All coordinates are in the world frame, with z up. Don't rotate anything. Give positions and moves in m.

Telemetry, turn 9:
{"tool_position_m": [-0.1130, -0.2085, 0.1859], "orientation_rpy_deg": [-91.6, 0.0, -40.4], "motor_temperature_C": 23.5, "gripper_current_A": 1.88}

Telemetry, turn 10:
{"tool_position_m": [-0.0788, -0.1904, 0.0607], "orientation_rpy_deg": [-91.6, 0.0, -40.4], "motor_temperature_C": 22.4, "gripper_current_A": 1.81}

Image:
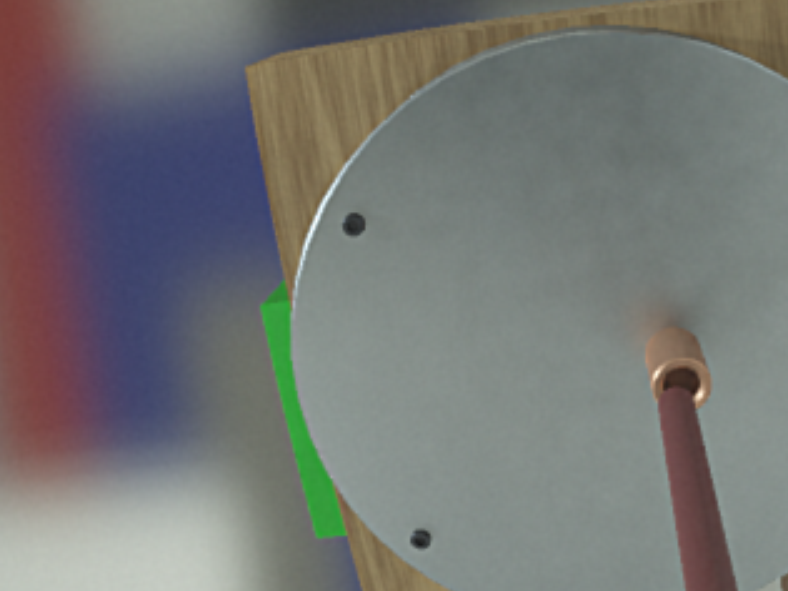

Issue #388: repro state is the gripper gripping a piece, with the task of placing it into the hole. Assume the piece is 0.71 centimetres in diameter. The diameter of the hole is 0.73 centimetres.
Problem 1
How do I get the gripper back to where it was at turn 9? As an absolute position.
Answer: [-0.1130, -0.2085, 0.1859]
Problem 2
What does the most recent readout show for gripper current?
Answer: 1.81 A
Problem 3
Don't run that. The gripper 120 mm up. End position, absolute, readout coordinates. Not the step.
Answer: [-0.0788, -0.1904, 0.1807]
